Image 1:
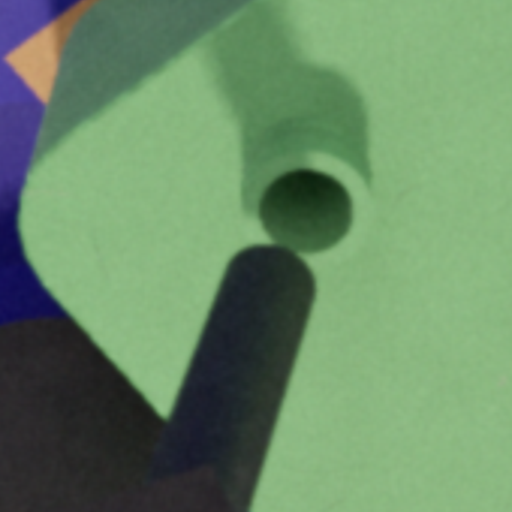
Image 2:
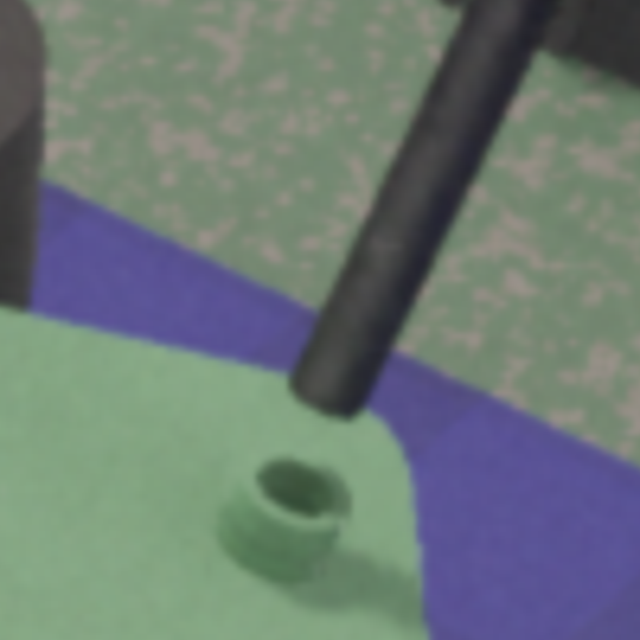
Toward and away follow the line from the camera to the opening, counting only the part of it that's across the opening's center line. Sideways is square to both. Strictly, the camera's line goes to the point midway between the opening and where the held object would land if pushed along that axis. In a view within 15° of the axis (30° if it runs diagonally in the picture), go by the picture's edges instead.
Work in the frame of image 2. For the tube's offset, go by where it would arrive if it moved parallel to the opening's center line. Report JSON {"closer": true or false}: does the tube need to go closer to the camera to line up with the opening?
{"closer": true}
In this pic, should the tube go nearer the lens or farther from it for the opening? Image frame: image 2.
Nearer
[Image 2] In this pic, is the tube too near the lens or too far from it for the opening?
Too far
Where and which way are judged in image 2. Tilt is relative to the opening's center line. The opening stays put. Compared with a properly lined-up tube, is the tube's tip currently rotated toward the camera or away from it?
The tip is rotated 10° toward the camera.
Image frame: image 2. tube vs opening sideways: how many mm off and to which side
1.1 mm, left
